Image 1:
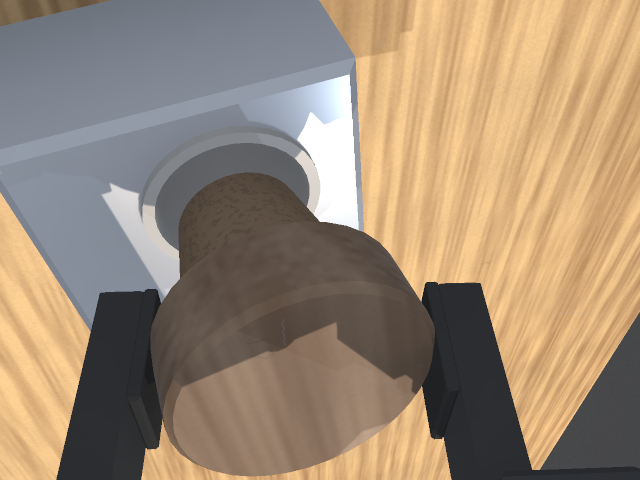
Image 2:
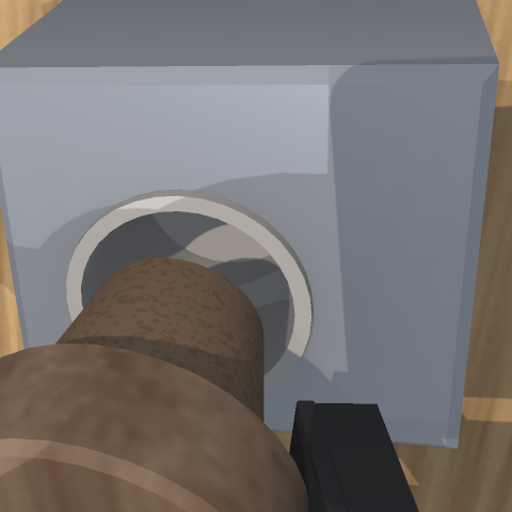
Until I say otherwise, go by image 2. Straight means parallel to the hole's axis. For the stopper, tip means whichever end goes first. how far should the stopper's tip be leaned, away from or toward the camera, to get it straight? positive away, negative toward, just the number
+7.1°
